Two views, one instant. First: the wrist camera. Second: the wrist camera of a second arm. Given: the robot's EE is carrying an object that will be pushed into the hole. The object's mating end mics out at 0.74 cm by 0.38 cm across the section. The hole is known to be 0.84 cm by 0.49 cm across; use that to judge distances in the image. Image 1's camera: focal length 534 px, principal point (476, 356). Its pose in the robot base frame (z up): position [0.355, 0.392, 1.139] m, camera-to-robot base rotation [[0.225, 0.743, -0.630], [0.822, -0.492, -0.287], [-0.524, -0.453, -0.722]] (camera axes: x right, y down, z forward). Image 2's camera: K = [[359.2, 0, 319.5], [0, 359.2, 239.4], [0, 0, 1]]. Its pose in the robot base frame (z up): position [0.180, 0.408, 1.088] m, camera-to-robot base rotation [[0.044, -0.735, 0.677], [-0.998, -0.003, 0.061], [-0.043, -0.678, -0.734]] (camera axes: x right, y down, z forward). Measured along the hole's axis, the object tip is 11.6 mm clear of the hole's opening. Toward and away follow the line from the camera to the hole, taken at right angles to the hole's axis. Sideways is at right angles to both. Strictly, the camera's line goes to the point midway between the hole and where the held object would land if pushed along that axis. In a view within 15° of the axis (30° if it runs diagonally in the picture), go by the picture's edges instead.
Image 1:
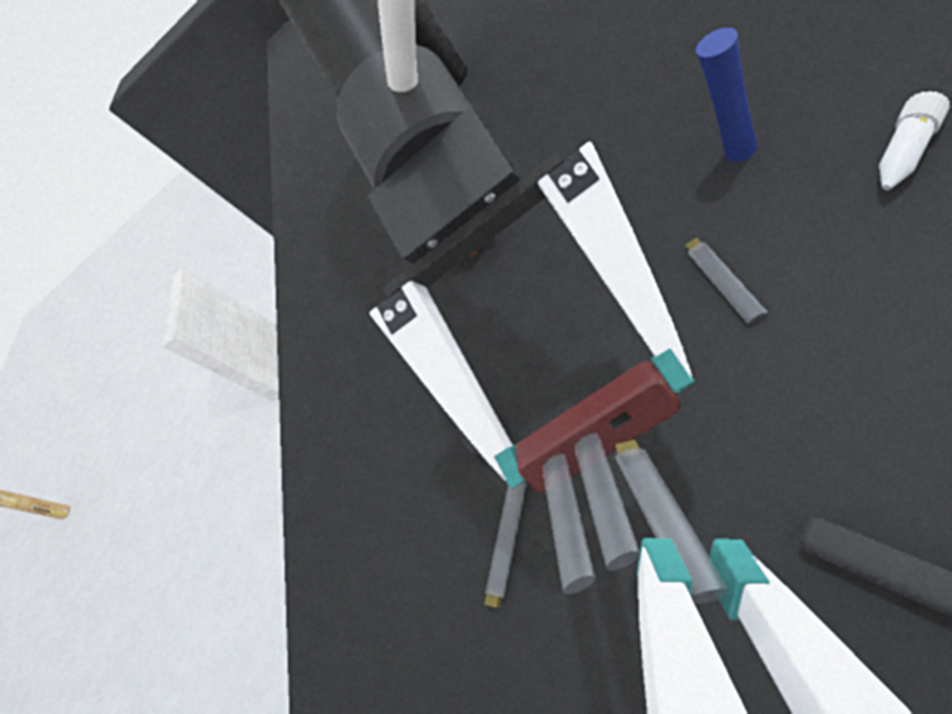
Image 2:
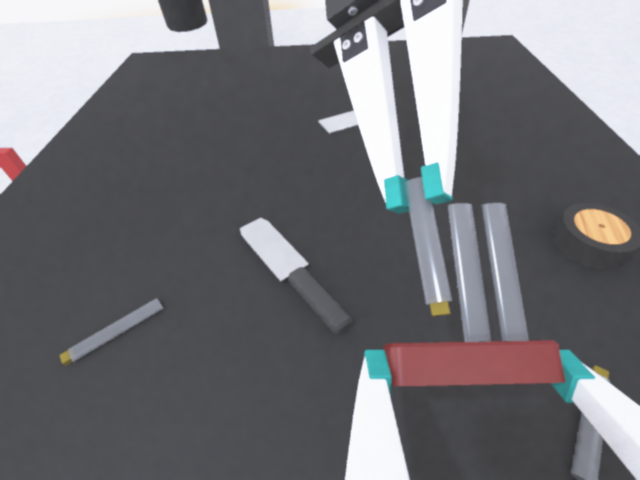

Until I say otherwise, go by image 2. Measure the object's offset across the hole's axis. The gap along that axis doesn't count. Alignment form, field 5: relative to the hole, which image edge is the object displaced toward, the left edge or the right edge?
Right edge

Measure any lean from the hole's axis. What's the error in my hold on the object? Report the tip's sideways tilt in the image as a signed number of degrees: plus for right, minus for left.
5°

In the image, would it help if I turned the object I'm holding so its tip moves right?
No

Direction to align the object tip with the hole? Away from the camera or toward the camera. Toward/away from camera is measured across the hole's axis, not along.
Toward

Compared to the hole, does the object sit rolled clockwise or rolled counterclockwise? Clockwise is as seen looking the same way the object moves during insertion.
Clockwise

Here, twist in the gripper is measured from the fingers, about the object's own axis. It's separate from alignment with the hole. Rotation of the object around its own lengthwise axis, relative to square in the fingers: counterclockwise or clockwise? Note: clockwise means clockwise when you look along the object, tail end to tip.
Counterclockwise

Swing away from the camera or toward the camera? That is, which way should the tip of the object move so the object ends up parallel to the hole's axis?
Away

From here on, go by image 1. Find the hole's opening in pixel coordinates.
(620, 420)

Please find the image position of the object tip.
(625, 446)

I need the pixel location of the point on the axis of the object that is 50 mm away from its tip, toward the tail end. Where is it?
(681, 547)

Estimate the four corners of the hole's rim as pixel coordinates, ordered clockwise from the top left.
(607, 422), (625, 410), (632, 418), (614, 430)

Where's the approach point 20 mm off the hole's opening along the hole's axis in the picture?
(633, 450)

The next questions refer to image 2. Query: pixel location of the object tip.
(441, 314)

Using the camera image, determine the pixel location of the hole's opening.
(440, 342)

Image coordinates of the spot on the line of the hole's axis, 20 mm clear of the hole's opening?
(435, 295)

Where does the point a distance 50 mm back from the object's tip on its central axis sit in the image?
(421, 211)

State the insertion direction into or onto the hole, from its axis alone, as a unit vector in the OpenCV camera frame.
[0.02, 0.96, -0.27]

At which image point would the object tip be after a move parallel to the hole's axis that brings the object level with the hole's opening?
(444, 342)

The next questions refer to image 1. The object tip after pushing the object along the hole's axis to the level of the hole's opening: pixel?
(618, 429)

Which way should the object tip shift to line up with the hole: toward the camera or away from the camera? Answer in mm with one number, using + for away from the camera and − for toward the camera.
-3.6

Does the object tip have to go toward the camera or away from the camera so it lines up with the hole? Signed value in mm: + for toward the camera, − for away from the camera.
3.6
